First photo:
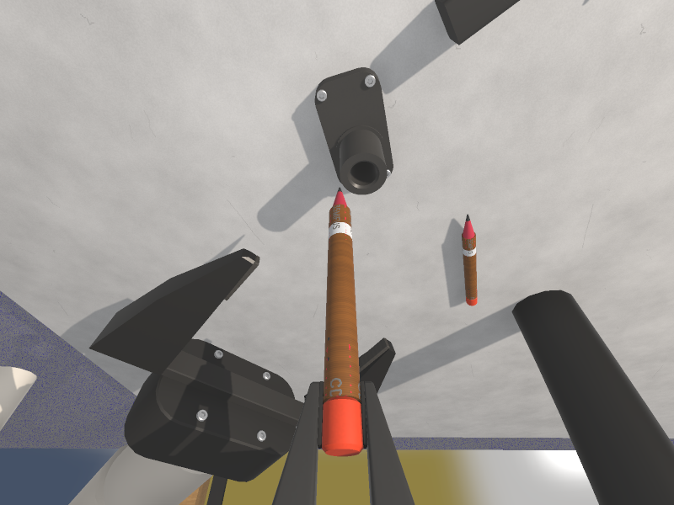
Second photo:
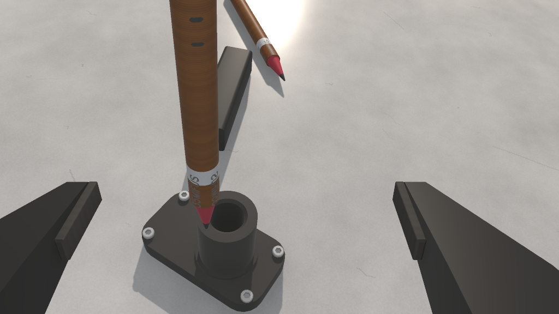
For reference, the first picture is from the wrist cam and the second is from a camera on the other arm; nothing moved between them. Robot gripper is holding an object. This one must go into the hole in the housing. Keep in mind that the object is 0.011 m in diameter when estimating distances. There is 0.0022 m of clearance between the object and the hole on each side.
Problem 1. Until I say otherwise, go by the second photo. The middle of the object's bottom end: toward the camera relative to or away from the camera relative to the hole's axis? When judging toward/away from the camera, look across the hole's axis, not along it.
Toward
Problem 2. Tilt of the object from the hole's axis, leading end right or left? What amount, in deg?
0°
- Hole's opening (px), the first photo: [363, 175]
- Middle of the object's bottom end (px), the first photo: [339, 188]
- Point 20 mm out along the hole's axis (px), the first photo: [365, 195]
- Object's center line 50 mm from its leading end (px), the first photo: [340, 250]
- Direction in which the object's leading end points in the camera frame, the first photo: [0.00, -0.71, 0.71]
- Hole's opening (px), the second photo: [227, 215]
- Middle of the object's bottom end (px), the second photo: [206, 227]
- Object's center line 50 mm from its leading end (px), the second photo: [201, 147]
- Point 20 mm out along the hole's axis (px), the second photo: [227, 188]
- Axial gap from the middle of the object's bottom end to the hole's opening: 8 mm
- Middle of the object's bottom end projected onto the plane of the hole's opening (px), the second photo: [207, 238]
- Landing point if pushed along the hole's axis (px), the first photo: [339, 180]
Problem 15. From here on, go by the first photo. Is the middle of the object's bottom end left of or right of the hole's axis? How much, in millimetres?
Left, 14 mm
